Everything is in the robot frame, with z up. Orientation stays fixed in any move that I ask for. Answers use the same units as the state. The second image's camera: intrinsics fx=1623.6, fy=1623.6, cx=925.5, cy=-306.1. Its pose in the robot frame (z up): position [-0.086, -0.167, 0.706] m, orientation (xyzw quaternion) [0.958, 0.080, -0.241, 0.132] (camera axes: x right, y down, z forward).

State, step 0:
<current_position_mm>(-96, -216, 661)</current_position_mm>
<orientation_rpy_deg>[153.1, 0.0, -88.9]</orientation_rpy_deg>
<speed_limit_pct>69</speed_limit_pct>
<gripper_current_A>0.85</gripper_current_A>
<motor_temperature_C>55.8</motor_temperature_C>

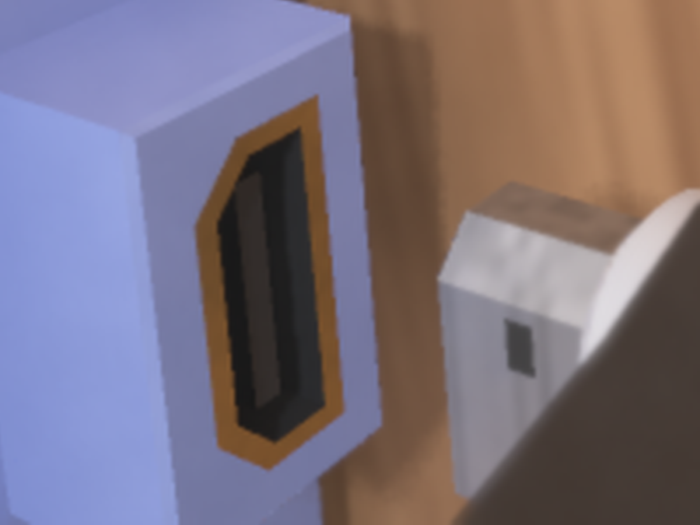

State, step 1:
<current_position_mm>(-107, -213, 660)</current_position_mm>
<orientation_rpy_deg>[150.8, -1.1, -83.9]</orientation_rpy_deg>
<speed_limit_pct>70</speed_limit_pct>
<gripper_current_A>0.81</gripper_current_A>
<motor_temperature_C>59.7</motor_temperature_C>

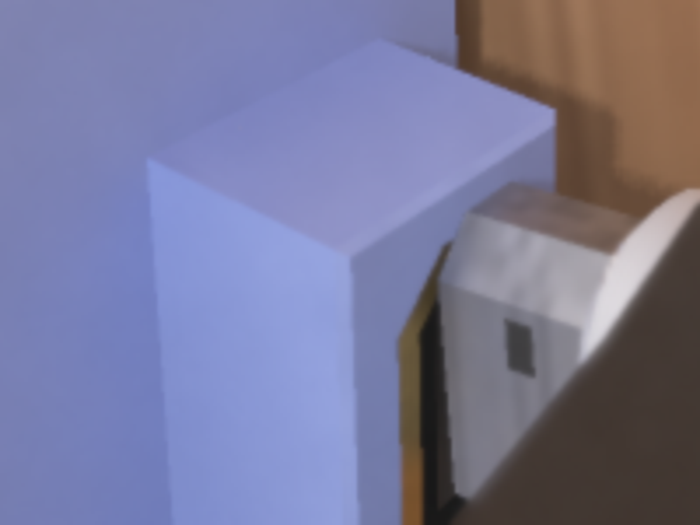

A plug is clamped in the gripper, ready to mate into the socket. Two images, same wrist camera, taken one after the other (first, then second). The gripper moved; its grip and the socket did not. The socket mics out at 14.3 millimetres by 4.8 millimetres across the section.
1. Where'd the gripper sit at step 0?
(-96, -216, 661)

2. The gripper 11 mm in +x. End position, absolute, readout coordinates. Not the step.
(-96, -213, 660)
